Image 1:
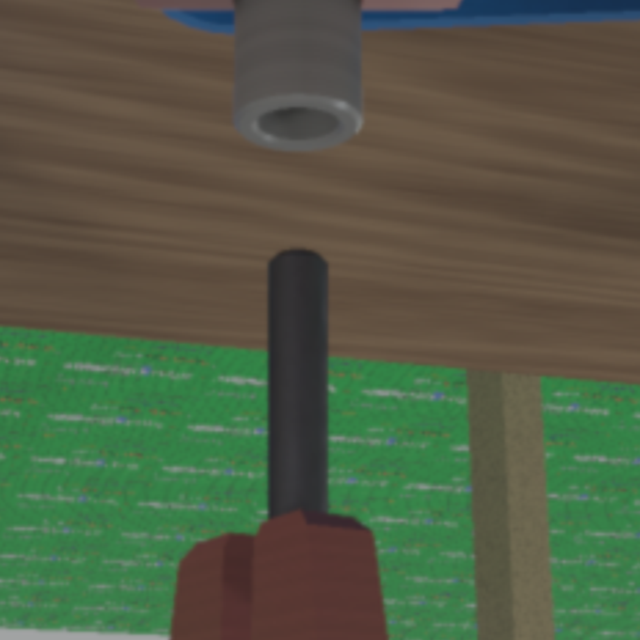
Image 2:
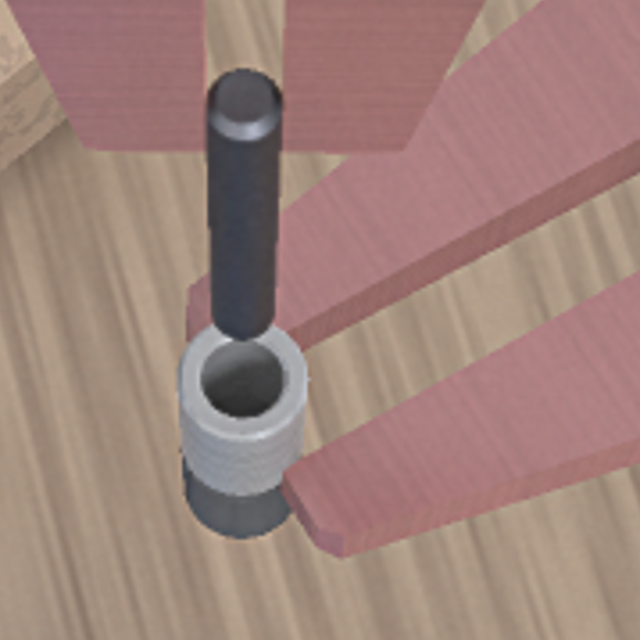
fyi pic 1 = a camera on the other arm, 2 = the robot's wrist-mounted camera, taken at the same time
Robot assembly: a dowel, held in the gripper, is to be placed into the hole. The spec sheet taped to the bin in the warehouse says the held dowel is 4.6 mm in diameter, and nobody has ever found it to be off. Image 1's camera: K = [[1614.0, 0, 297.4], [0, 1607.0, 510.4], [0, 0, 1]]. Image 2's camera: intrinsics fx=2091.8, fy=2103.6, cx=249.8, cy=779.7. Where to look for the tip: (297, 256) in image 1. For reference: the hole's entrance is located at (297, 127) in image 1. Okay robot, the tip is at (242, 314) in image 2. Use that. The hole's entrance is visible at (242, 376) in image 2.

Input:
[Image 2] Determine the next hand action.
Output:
It's lined up and straight, so guide it straight in.
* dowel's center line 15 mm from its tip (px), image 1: (297, 443)
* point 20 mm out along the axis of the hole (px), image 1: (297, 370)
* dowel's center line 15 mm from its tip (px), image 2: (243, 212)
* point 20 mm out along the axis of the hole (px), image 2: (243, 254)
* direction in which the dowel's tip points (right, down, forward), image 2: [-0.01, 0.23, 0.97]
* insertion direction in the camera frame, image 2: [-0.01, 0.23, 0.97]
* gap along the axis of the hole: 10.8 mm
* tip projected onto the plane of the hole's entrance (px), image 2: (242, 376)
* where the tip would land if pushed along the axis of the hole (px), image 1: (297, 127)

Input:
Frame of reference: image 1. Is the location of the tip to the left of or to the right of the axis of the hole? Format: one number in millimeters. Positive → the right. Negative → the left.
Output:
0.0

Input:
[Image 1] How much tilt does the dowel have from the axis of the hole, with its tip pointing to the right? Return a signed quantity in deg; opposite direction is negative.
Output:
0
